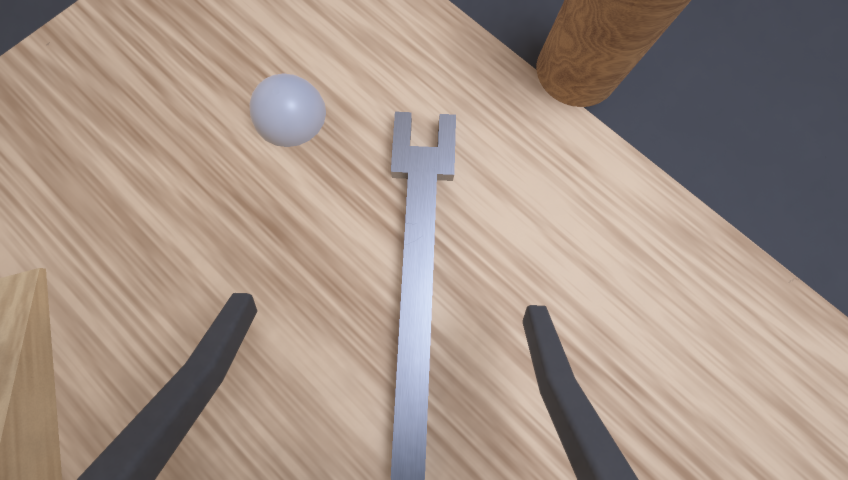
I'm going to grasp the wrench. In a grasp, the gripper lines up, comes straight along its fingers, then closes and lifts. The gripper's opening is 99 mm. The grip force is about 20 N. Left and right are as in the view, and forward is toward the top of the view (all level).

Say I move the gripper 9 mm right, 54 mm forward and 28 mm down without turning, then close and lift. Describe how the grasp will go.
It slips out as the fingers close.
